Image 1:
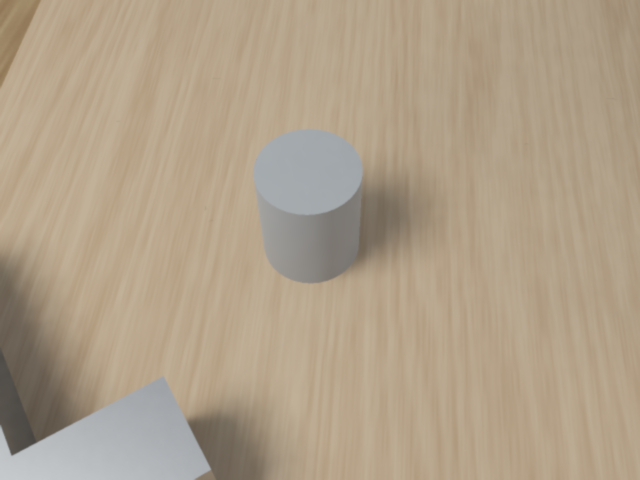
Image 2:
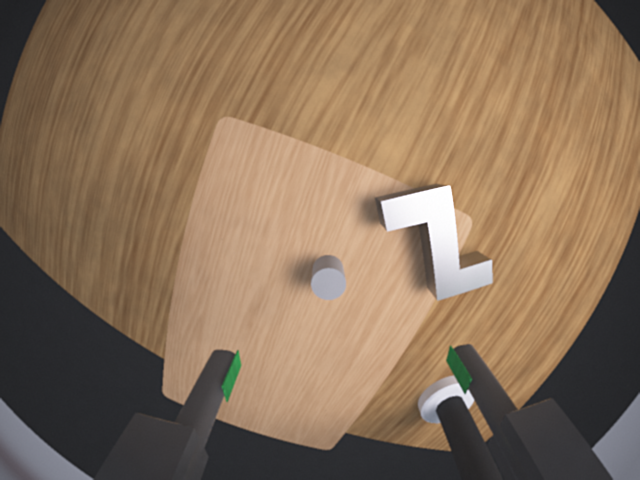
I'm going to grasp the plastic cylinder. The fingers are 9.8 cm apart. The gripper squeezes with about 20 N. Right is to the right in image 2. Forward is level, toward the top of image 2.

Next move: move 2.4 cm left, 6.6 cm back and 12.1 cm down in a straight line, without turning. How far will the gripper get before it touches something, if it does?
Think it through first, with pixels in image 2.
Path of the gripper's tip: (346, 360) to (309, 332)
Height above the table: 18.3 cm to 6.3 cm
Nothing is in the way.
Answer: All the way
